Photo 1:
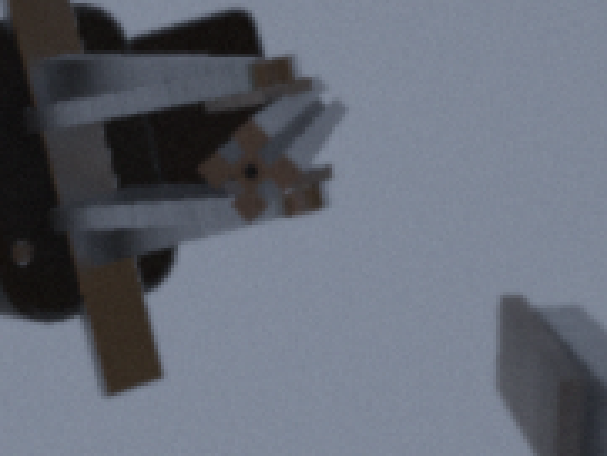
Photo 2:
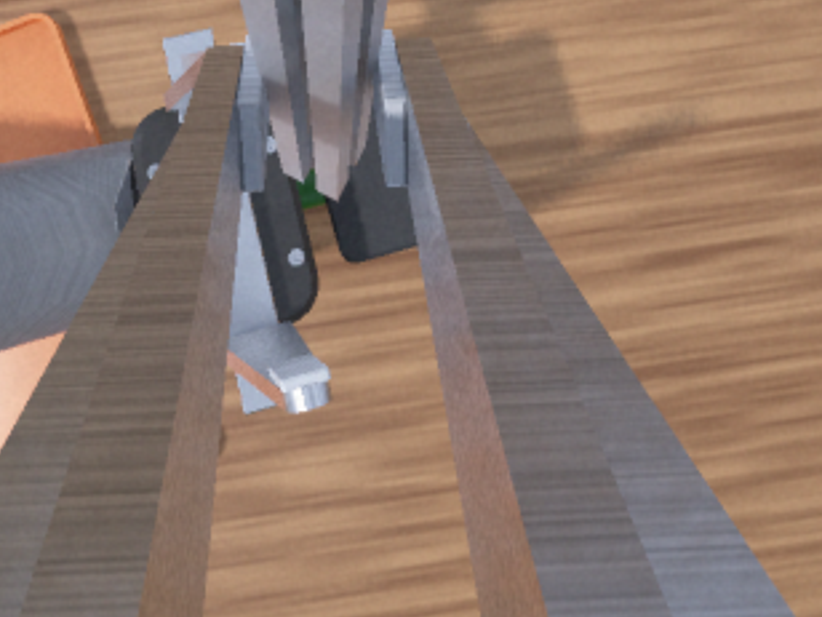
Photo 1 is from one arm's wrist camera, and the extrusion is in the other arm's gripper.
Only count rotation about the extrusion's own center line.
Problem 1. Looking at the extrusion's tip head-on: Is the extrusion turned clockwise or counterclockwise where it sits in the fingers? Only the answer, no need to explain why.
counterclockwise
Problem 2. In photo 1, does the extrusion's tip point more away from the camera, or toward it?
toward
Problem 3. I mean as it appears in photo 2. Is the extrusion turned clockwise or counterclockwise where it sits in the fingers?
clockwise
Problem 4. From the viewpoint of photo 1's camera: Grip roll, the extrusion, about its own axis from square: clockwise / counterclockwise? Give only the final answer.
counterclockwise
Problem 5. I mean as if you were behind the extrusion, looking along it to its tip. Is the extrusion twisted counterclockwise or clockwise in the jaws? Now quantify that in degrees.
clockwise, 30 degrees
